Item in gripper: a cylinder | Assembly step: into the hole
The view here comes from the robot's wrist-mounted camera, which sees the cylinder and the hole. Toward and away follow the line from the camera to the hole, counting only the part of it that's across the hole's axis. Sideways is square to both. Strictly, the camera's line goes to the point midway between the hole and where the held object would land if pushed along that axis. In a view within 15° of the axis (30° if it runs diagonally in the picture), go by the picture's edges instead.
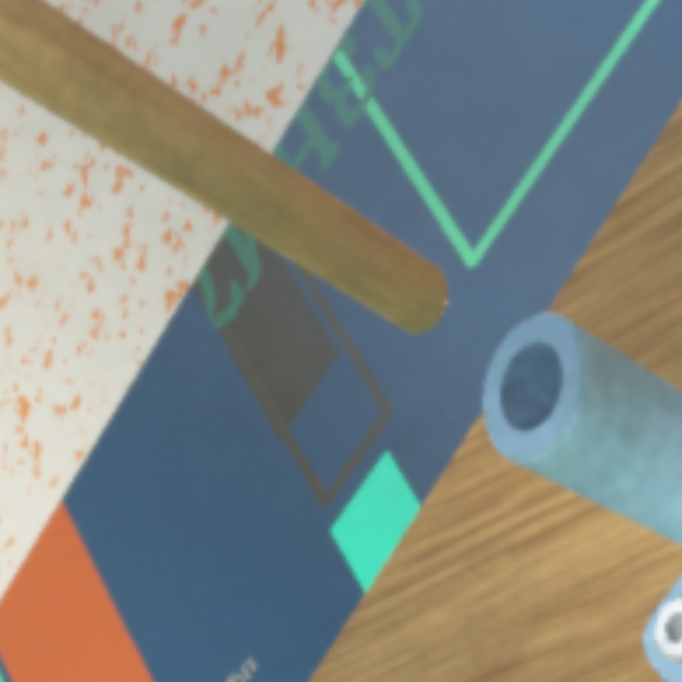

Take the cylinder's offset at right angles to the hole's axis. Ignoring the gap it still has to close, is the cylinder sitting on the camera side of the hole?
No
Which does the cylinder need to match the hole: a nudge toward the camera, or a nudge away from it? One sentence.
It needs a nudge toward the camera.
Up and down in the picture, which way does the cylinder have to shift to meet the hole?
Down
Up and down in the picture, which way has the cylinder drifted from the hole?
Up
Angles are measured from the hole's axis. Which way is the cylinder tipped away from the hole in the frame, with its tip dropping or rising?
dropping
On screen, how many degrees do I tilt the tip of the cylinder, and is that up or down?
3°, up
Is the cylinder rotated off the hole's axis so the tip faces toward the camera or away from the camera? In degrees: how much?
Away, 3°
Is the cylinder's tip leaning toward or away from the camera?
It's leaning away from the camera.
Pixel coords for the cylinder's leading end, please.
(426, 301)
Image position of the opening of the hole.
(531, 386)
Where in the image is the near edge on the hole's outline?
(557, 401)
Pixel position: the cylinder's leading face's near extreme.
(447, 314)
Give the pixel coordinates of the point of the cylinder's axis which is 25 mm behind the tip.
(88, 83)
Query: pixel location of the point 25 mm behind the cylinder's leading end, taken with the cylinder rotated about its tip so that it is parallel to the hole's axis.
(69, 97)
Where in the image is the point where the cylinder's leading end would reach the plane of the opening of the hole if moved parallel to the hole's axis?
(526, 359)
